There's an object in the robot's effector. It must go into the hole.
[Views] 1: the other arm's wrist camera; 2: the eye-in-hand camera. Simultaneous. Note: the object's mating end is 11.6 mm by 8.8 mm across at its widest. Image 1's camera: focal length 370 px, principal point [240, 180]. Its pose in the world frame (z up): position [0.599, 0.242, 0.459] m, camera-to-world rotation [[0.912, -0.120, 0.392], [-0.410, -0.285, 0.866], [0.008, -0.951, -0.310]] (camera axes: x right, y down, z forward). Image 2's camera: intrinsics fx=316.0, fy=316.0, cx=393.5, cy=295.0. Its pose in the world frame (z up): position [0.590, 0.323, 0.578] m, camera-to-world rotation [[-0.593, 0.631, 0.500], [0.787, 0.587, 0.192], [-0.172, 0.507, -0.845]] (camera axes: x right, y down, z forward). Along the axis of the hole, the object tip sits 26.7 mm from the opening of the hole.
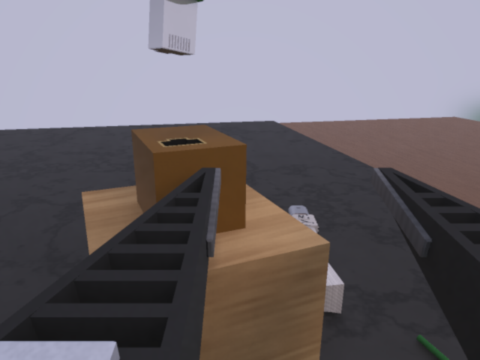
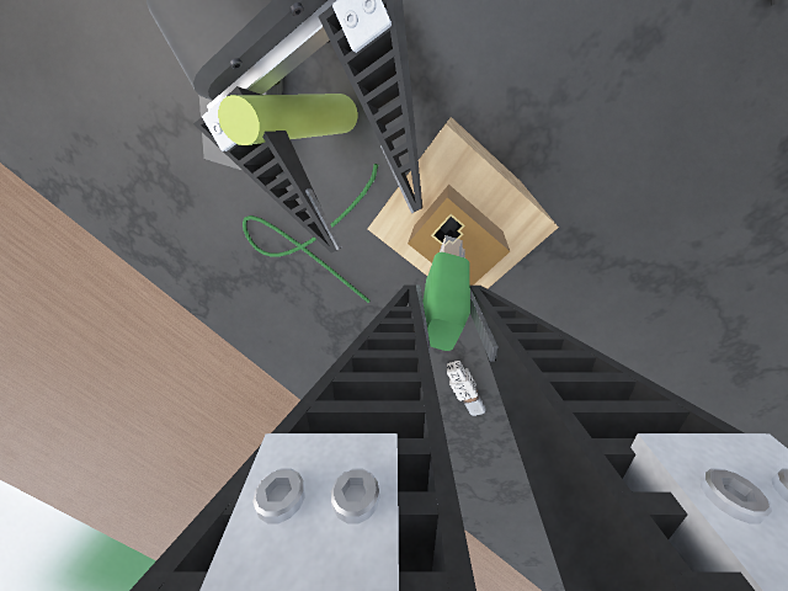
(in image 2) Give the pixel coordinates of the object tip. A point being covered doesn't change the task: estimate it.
[449, 250]

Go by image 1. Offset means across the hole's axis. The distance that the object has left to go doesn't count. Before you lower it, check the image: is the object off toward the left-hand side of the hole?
Yes

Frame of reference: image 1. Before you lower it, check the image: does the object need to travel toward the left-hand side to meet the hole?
No

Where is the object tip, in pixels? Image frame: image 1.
[171, 51]

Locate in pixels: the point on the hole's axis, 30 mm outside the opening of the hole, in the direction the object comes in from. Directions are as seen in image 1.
[177, 39]

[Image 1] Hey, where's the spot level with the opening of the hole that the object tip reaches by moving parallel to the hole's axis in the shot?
[176, 142]

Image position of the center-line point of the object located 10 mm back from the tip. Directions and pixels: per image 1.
[173, 15]

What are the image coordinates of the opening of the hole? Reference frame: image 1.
[182, 142]

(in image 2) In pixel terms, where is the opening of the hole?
[447, 230]

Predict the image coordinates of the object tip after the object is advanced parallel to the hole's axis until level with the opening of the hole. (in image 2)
[450, 227]

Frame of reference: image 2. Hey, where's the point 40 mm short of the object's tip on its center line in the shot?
[443, 320]

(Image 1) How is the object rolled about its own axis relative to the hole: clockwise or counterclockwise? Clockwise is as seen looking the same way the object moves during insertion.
Counterclockwise

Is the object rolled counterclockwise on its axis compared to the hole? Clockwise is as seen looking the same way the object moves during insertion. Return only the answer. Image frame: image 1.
Yes

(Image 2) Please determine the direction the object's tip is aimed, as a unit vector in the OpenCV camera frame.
[0.18, -0.63, 0.76]

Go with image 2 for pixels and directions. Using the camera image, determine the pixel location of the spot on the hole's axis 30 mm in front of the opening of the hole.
[445, 256]

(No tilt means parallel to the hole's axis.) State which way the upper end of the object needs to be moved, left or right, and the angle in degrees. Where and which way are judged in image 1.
Left, 5.4 degrees

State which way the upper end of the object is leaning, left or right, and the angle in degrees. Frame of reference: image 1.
Right, 5.4 degrees

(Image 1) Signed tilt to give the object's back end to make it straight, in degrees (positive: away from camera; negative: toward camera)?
-6.4°

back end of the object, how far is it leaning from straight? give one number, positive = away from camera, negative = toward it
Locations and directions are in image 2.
+8.4°
